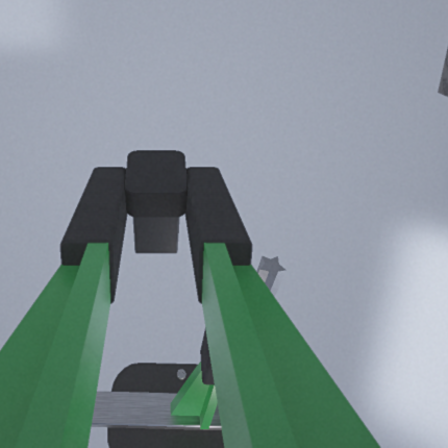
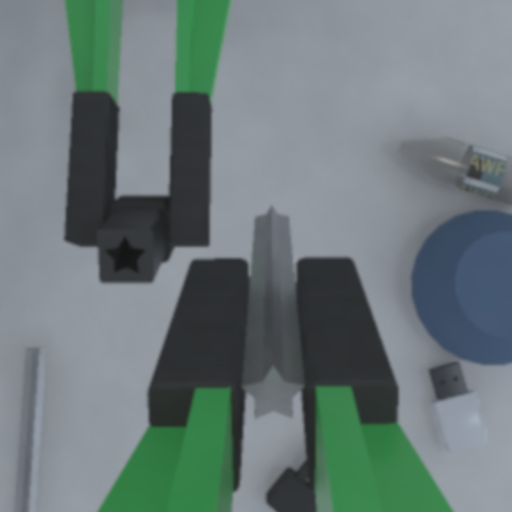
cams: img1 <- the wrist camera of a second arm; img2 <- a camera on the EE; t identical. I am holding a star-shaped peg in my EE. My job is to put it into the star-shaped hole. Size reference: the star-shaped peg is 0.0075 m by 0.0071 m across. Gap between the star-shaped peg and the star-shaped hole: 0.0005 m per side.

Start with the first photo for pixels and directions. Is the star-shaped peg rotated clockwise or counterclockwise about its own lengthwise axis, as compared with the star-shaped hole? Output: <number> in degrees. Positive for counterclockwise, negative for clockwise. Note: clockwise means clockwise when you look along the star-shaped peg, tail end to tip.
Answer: 1
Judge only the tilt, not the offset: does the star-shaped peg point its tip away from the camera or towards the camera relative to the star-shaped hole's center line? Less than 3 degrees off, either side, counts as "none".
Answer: none
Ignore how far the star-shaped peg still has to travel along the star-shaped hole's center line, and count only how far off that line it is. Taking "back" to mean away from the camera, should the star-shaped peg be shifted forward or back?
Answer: back
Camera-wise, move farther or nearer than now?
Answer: Farther
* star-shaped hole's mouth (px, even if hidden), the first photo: (156, 235)
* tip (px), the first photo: (272, 265)
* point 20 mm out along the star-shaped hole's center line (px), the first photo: (156, 272)
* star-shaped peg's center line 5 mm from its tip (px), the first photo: (268, 275)
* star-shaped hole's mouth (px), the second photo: (125, 256)
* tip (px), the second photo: (271, 221)
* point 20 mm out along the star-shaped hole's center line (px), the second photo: (105, 289)
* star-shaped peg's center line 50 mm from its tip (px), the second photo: (272, 321)
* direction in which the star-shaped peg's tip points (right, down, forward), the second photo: [-0.02, -0.25, 0.97]
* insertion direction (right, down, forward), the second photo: [-0.03, -0.23, 0.97]
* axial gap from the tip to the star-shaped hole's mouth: 2.1 mm
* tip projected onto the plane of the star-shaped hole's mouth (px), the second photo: (271, 219)
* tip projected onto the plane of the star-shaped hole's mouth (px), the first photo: (273, 261)
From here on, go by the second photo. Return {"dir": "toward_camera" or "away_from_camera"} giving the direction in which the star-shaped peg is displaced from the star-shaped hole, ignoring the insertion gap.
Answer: {"dir": "toward_camera"}
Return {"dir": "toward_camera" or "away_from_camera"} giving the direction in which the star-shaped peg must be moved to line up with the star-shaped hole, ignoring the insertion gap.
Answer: {"dir": "away_from_camera"}
